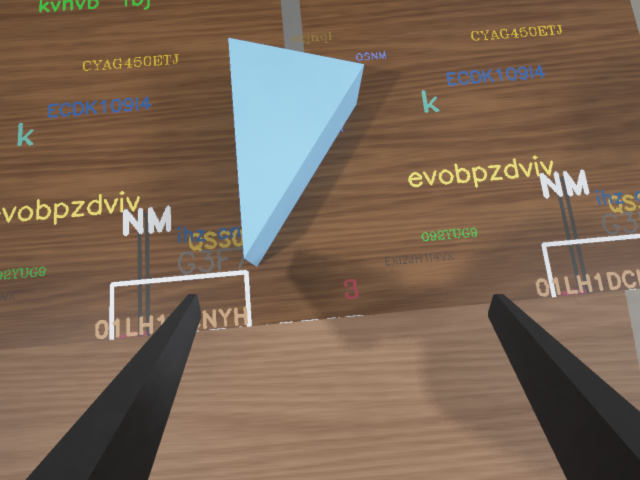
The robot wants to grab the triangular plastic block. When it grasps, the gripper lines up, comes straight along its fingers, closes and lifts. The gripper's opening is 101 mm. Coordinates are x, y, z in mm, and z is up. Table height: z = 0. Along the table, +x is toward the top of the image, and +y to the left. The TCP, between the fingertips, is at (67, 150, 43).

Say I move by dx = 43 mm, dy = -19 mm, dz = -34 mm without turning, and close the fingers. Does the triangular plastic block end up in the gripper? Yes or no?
No
